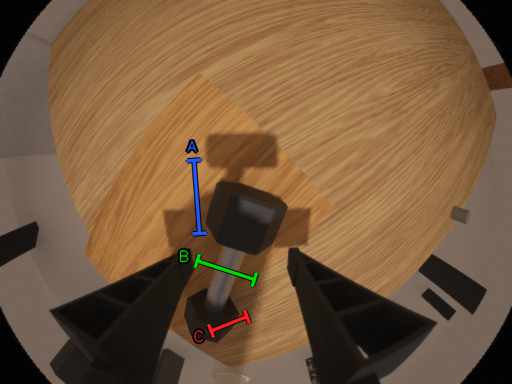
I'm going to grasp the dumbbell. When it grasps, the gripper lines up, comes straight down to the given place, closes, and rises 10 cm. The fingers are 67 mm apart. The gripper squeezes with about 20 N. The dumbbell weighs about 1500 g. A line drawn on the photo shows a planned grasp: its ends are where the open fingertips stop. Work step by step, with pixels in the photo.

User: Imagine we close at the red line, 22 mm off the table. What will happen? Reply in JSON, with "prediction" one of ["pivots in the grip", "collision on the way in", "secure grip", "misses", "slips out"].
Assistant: Open fingertips: (211, 330) and (246, 316)
Way in: clear.
The fingers overlap it by 32 mm from their tips.
They meet a corner or a slope.
That's too steep for friction to hold.
Answer: {"prediction": "slips out"}
